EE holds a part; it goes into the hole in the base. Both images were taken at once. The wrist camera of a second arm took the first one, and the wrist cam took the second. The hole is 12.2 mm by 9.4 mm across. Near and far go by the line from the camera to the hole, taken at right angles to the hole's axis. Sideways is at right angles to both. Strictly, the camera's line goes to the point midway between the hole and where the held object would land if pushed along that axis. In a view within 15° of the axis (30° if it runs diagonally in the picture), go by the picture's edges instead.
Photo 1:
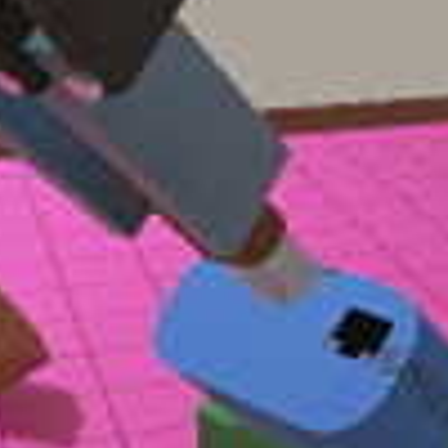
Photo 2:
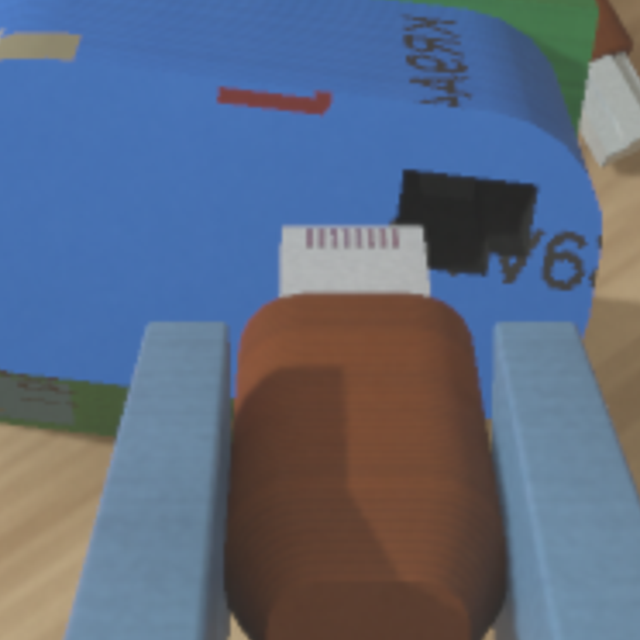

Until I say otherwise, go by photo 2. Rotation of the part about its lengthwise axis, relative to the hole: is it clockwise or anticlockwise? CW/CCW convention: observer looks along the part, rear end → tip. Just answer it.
Anticlockwise
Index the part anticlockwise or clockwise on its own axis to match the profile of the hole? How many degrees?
Clockwise, 7 degrees
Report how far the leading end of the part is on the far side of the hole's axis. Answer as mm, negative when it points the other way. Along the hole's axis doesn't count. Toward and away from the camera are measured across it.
-3
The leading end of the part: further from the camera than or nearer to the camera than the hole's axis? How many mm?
Nearer, 3 mm
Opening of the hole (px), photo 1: (362, 330)
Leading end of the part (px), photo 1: (290, 281)
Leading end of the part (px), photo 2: (351, 261)
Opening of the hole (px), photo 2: (465, 213)
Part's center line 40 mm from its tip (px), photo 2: (366, 581)
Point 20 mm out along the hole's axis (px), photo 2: (486, 332)
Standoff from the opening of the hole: 12 mm
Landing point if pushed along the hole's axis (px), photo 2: (348, 196)
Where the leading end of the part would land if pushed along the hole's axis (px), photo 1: (324, 313)
